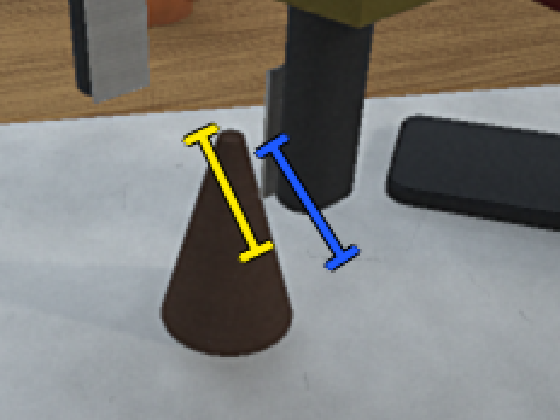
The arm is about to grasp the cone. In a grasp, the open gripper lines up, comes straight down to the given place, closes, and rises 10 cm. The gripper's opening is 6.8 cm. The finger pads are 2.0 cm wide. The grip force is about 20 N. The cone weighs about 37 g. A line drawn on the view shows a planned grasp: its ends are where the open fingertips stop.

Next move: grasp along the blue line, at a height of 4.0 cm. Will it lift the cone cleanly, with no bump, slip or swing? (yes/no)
no
